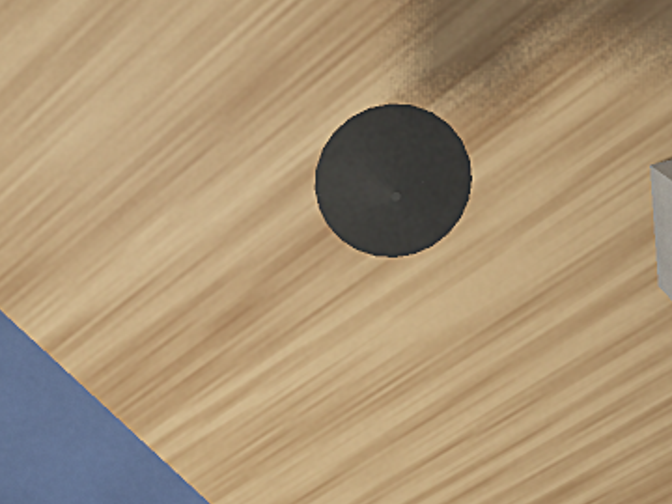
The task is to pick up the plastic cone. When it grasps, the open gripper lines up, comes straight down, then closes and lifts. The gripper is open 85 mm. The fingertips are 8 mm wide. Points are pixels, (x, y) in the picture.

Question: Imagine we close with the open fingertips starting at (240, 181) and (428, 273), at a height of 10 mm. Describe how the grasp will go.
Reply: The fingers miss it, and close on air.
